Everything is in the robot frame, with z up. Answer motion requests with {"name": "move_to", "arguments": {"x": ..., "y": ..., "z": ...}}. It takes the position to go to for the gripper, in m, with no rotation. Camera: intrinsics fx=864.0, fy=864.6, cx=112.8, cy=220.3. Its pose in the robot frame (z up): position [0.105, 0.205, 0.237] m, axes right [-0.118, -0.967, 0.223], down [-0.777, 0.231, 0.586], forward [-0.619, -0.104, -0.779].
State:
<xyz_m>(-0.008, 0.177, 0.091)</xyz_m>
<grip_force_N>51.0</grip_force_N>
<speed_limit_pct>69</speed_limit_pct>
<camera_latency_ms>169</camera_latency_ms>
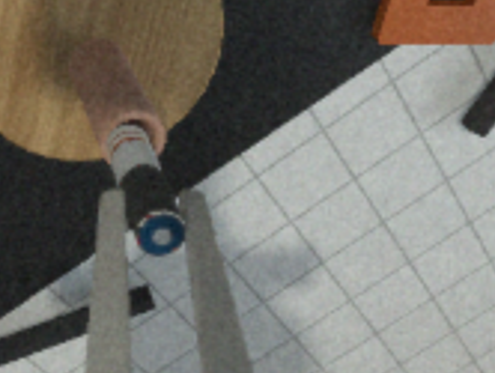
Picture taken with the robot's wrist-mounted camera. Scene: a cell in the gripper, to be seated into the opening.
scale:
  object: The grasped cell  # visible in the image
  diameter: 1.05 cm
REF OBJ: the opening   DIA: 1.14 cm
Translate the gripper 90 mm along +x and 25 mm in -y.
{"name": "move_to", "arguments": {"x": 0.082, "y": 0.152, "z": 0.091}}
